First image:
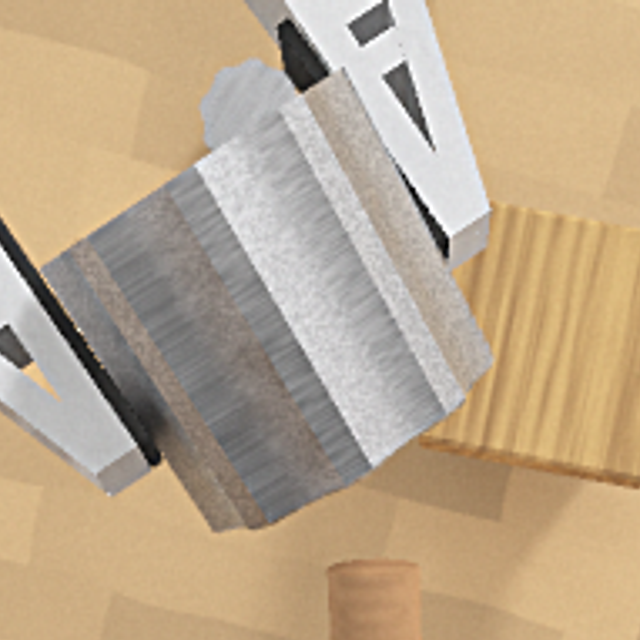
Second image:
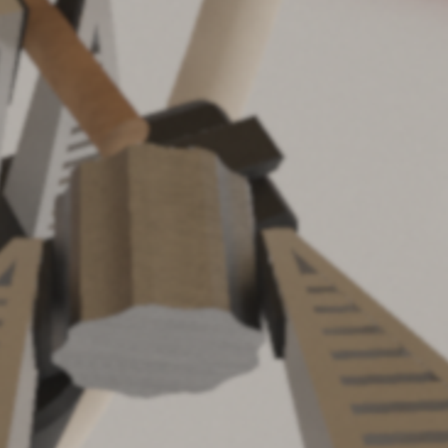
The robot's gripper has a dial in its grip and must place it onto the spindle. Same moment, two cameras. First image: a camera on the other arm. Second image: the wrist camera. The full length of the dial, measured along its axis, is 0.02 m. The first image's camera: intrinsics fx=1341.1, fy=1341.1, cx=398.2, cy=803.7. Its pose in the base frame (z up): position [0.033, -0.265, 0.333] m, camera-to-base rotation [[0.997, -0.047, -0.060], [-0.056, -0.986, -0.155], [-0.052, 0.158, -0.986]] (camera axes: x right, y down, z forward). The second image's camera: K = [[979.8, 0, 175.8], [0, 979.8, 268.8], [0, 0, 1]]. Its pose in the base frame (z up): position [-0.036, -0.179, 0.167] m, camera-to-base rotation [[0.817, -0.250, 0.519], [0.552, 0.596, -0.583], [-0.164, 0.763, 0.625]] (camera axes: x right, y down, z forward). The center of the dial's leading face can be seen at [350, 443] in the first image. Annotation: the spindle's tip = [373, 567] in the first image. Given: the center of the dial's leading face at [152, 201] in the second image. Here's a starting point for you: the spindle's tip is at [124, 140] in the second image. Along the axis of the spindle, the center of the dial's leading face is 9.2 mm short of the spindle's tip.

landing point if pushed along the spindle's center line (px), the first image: [356, 571]
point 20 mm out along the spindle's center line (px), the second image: [213, 257]
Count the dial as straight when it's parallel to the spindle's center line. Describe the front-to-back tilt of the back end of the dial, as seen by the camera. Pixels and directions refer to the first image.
Leaning toward the camera
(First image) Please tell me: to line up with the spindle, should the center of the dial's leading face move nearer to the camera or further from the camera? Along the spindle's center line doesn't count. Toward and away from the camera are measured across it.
further
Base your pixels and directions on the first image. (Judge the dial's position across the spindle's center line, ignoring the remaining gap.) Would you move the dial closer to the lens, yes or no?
No
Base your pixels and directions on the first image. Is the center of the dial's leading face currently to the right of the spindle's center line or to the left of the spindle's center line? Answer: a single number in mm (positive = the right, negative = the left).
-1
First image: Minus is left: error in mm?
-1 mm
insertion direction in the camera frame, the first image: [0.03, 0.93, 0.36]
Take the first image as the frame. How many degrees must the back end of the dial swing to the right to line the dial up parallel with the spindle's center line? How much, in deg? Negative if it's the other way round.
28
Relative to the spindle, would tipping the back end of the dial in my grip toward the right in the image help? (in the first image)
Yes
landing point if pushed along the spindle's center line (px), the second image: [113, 149]
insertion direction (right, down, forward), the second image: [-0.54, -0.73, 0.42]
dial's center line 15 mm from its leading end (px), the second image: [158, 311]
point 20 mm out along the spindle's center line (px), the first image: [362, 280]
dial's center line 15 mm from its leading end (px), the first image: [235, 248]
